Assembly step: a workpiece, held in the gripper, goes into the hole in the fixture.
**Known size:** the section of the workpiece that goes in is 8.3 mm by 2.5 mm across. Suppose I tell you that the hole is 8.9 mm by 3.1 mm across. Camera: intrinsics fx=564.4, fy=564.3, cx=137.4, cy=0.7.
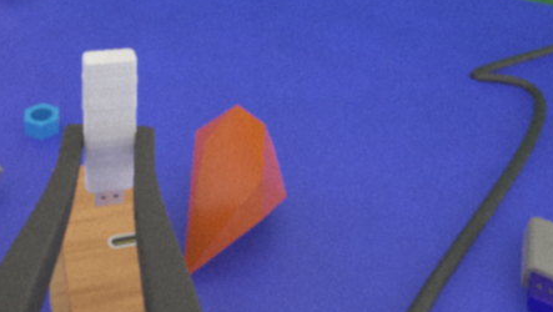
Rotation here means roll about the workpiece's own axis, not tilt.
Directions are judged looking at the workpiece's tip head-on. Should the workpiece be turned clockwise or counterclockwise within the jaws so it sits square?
counterclockwise
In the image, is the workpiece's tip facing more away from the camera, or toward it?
away
